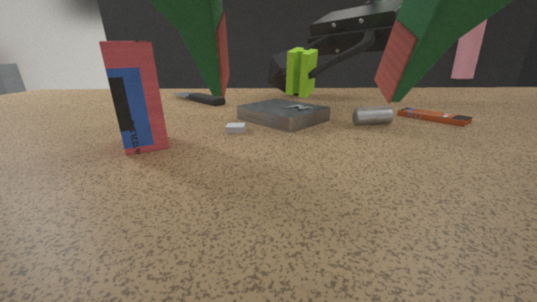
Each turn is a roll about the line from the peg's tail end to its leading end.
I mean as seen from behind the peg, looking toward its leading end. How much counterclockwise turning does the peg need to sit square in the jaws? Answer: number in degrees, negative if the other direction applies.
-11
